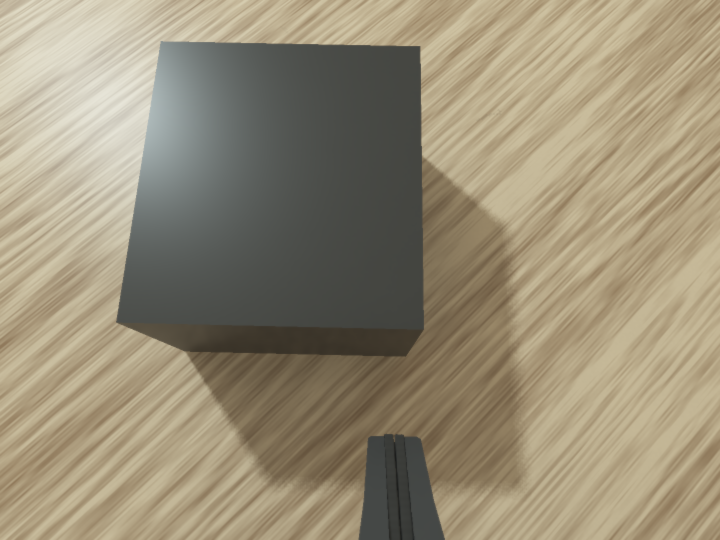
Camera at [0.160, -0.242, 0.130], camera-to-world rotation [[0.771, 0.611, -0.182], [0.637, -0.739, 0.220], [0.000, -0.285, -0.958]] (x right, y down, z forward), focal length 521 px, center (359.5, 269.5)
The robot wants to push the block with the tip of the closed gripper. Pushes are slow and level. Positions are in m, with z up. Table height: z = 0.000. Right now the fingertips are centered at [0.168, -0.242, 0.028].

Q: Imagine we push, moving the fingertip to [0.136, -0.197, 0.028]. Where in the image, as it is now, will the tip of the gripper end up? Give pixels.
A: [405, 178]

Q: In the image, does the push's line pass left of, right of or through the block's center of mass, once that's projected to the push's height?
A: Right of it

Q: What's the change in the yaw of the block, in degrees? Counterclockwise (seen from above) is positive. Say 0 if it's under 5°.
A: 37

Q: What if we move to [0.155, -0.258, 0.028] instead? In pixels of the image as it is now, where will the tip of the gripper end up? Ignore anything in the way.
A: [279, 474]

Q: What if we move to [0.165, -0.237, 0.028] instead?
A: [396, 422]

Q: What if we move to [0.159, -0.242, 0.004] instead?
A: [358, 420]
